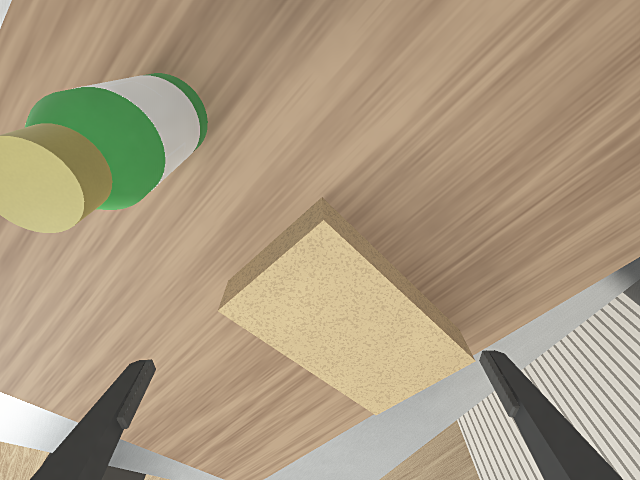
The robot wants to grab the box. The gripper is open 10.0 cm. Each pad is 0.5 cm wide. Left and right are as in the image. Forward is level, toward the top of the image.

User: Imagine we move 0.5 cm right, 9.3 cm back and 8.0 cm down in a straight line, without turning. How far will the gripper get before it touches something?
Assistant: All the way
